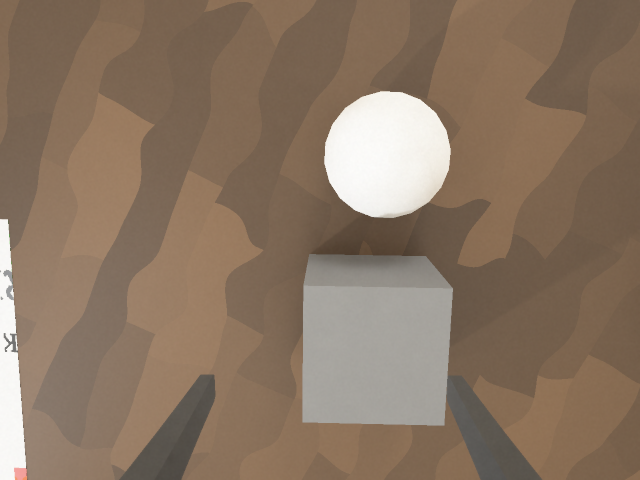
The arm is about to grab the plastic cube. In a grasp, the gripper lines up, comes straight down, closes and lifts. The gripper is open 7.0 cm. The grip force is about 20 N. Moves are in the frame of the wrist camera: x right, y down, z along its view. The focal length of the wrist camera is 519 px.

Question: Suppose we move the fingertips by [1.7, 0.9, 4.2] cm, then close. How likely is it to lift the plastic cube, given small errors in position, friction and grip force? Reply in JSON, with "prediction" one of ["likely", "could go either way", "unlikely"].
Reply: {"prediction": "unlikely"}

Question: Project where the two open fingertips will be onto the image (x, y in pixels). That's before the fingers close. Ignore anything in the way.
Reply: [282, 377] and [464, 377]

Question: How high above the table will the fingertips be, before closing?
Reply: 6.5 cm

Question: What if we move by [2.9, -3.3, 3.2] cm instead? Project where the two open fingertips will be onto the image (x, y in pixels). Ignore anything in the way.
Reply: [311, 270] and [505, 270]

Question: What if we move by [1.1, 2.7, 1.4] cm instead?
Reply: [257, 455] and [470, 456]
